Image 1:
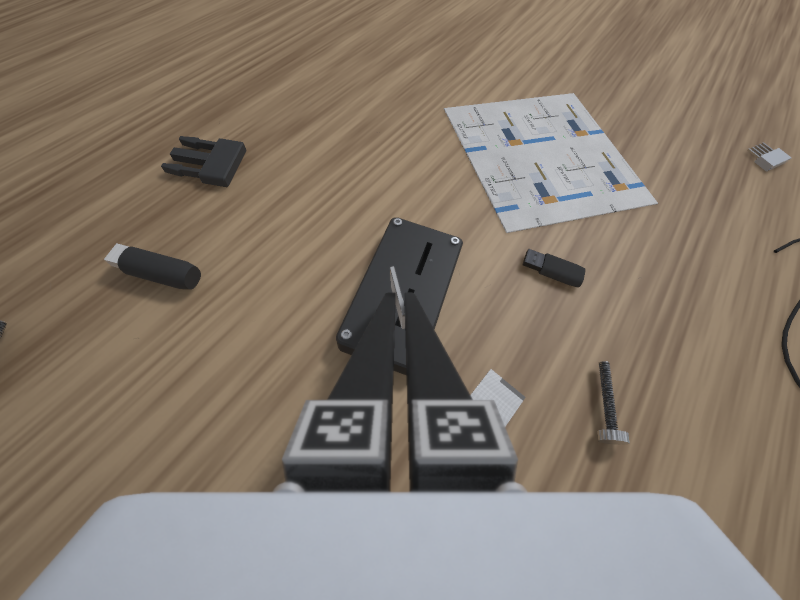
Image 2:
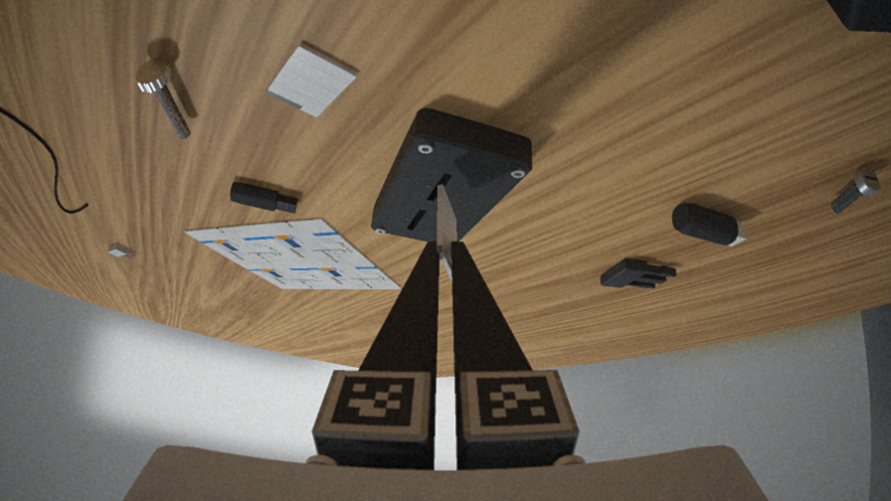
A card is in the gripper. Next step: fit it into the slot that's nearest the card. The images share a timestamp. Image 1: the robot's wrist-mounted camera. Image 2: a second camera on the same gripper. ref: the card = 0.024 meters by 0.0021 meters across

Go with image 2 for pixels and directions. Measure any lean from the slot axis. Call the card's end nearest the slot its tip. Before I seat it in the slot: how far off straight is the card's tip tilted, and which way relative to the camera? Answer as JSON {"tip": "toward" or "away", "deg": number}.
{"tip": "away", "deg": 11}
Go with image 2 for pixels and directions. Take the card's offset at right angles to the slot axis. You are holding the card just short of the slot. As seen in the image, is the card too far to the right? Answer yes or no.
Yes
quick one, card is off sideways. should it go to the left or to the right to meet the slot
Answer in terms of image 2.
to the left
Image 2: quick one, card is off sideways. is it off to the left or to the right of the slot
to the right
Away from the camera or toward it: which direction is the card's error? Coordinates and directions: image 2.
Toward the camera.
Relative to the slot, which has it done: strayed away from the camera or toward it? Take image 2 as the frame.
toward
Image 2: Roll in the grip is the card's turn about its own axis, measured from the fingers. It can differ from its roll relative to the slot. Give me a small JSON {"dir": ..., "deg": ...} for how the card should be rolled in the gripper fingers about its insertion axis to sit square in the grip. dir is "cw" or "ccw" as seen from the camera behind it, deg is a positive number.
{"dir": "cw", "deg": 14}
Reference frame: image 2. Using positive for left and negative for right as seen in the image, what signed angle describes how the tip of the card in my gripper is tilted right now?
4°
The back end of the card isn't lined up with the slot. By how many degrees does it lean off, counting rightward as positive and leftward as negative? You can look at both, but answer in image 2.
+4°
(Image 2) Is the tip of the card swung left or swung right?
It's swung left.
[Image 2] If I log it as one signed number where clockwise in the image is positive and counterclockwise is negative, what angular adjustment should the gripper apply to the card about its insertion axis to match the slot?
34°
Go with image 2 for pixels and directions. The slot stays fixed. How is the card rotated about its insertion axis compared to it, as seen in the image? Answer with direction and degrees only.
counterclockwise 34 degrees
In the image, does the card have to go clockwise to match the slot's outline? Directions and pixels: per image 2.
Yes.
